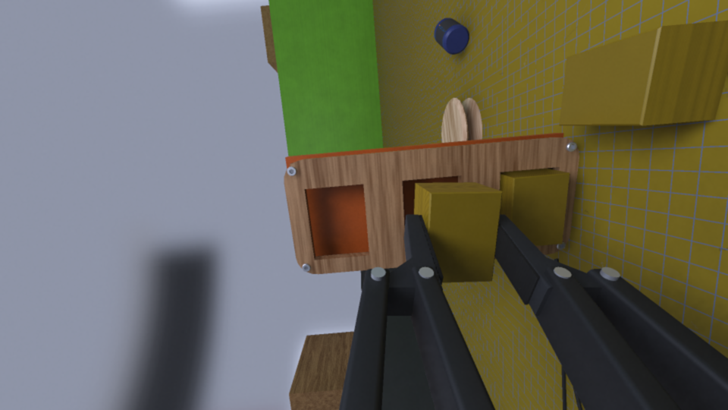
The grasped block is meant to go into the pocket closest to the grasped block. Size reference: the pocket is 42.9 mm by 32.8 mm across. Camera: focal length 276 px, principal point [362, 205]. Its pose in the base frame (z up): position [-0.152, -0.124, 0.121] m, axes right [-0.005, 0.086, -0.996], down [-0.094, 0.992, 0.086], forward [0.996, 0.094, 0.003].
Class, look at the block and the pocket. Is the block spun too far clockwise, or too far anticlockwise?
clockwise
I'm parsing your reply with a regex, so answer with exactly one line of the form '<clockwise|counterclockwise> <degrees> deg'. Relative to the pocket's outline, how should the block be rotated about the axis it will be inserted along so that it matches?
counterclockwise 4.6 deg
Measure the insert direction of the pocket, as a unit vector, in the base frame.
[0.99, -0.17, 0.00]
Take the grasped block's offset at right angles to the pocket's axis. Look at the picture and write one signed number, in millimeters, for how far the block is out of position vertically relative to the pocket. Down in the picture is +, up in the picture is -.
-2.4 mm
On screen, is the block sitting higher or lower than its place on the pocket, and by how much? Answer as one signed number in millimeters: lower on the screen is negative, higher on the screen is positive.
+2.4 mm
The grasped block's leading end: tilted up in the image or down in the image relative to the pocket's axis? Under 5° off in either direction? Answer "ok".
ok
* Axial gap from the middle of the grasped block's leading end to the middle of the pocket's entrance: 19.0 mm
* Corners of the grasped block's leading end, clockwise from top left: [416, 183], [473, 183], [466, 256], [413, 257]
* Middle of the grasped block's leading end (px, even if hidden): [442, 221]
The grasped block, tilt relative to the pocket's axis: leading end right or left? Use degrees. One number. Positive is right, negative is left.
-1.7
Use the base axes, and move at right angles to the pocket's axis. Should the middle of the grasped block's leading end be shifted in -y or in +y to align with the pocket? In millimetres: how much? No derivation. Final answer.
+y, 2.4 mm
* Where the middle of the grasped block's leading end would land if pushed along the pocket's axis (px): [432, 211]
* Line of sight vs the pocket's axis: 22.7°
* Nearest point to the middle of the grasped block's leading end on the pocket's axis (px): [442, 226]
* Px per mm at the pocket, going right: 1.7
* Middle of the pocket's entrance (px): [432, 215]
